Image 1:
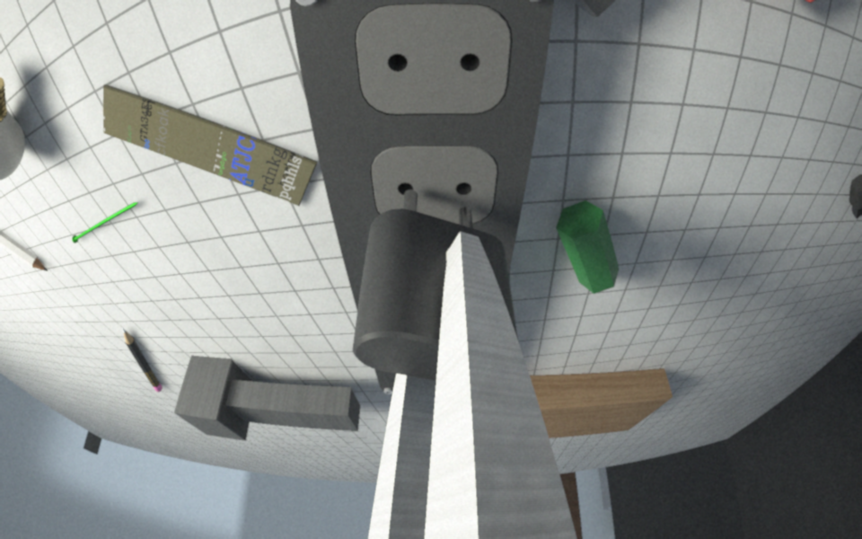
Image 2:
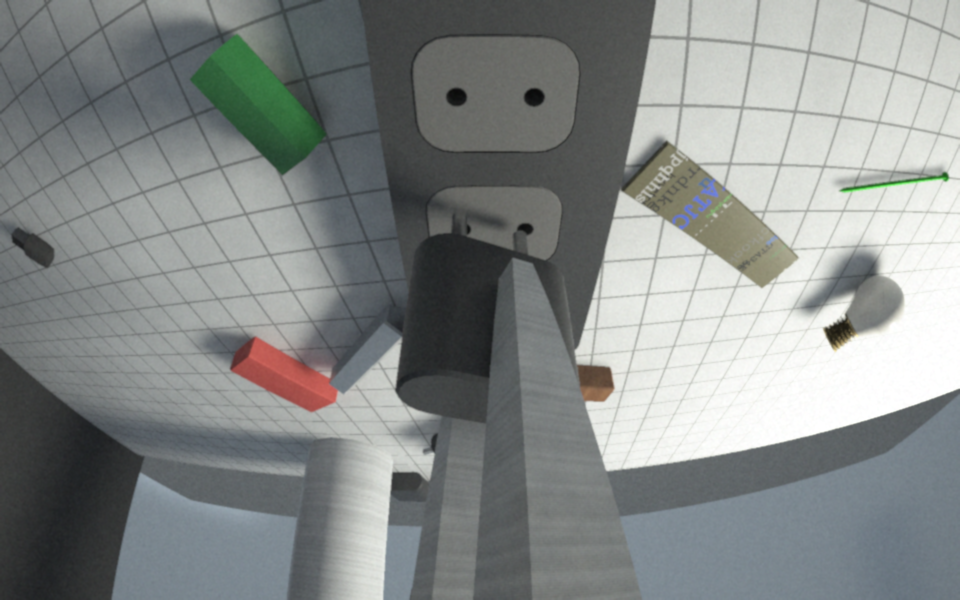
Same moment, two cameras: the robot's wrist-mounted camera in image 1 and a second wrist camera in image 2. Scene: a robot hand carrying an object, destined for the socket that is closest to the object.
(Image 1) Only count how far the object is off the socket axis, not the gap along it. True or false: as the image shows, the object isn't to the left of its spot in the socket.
True

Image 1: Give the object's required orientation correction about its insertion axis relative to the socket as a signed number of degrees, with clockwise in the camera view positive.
-22°

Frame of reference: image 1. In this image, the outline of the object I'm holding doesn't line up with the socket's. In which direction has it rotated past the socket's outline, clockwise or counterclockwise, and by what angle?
Clockwise, 22°.

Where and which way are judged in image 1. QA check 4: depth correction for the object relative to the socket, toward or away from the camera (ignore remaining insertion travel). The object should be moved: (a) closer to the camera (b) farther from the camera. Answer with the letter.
a

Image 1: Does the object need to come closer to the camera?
Yes.

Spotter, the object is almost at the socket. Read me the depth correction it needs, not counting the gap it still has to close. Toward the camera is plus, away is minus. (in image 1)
+3.6 mm
